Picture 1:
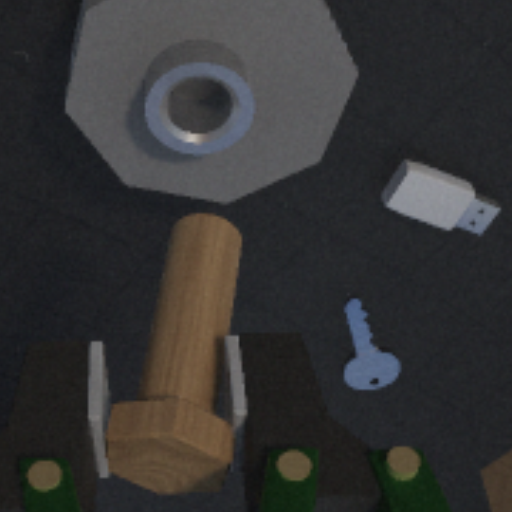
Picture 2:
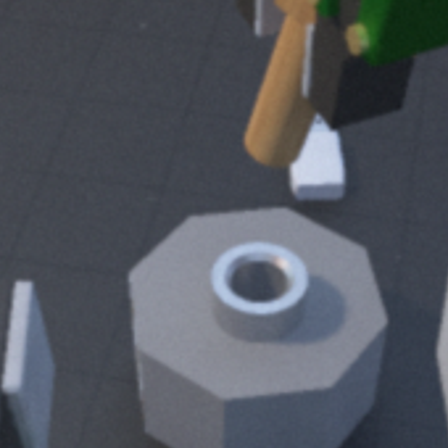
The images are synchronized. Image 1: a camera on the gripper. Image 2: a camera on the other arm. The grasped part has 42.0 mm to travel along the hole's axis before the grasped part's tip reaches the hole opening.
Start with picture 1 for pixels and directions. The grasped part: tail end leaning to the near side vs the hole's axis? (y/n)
No
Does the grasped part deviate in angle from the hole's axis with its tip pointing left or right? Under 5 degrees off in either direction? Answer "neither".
Right
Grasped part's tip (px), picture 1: [207, 232]
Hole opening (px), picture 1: [199, 109]
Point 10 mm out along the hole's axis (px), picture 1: [203, 134]
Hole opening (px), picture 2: [259, 277]
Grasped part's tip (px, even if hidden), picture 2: [271, 149]
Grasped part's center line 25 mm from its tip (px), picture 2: [302, 66]
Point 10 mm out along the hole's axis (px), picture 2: [260, 248]
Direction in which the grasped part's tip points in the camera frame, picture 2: [-0.21, 0.49, 0.84]
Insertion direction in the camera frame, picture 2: [0.00, 0.61, 0.79]
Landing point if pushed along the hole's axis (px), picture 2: [264, 279]
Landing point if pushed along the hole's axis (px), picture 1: [194, 113]
